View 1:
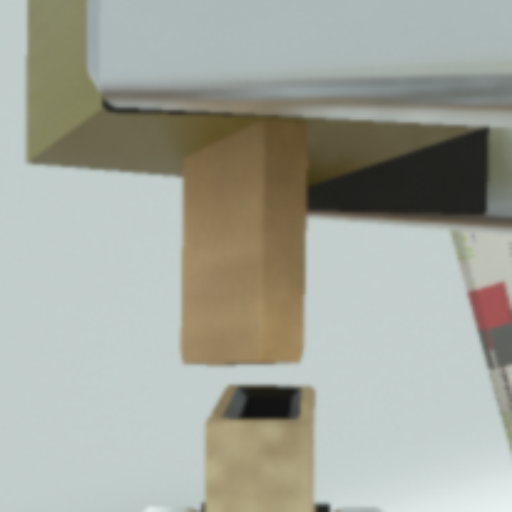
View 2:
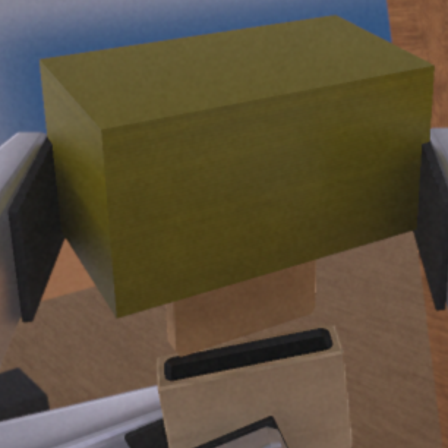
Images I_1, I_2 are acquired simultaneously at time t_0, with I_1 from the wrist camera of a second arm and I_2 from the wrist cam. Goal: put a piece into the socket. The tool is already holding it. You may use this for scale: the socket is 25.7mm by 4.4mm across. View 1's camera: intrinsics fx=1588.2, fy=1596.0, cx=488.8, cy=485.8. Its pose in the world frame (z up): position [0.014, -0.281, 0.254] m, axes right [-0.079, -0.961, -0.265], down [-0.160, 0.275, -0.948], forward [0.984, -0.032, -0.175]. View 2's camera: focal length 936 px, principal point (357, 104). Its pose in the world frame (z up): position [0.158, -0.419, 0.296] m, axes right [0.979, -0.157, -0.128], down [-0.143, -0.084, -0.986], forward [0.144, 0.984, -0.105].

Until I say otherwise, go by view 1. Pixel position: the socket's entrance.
(265, 401)
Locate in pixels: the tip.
(237, 363)
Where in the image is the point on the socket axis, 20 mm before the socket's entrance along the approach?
(265, 173)
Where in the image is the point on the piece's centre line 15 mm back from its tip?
(240, 193)
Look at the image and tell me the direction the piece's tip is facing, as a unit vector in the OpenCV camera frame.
[-0.03, 1.00, 0.05]
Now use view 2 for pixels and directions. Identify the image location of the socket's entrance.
(249, 353)
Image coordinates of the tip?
(244, 328)
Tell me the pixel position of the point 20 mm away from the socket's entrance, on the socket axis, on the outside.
(233, 249)
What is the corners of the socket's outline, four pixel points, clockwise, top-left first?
(169, 361), (323, 330), (327, 346), (170, 377)
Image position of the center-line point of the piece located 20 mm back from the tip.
(241, 222)
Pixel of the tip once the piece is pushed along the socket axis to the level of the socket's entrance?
(246, 344)
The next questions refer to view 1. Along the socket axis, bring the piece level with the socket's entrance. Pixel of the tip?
(237, 401)
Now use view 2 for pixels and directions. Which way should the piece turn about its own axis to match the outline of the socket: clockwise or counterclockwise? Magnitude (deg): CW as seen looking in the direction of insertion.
19 degrees clockwise
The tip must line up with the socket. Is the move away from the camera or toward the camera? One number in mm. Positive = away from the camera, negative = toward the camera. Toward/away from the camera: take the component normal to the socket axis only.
-2.5
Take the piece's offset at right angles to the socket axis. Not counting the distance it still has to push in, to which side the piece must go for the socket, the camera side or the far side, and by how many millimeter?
To the camera side, 2.5 mm.
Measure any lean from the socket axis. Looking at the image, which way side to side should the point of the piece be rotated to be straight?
Right
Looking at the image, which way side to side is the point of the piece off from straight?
Left
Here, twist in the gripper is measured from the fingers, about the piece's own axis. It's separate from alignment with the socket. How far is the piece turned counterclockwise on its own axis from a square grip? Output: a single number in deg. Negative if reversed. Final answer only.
+27
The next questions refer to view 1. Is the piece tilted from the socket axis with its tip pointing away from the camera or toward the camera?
toward
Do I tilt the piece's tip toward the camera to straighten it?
No.
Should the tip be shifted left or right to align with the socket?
right
